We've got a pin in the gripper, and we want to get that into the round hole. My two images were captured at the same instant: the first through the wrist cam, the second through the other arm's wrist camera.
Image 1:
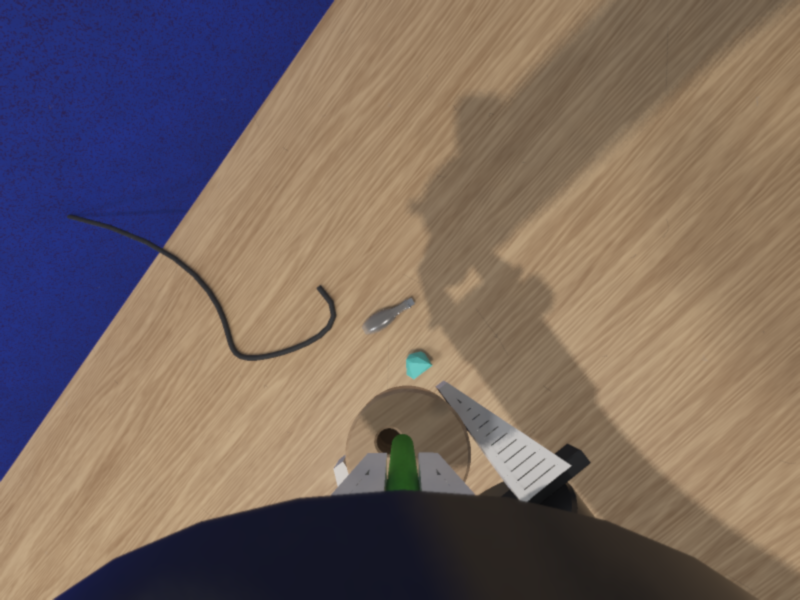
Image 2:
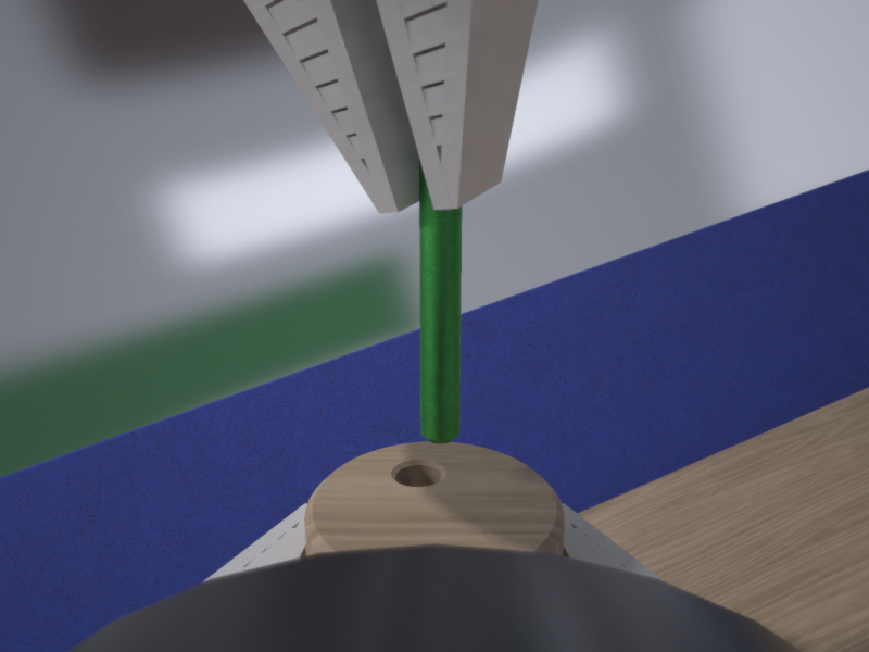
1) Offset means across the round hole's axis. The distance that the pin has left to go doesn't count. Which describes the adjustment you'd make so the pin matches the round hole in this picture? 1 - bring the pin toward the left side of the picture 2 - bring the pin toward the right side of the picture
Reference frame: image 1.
1
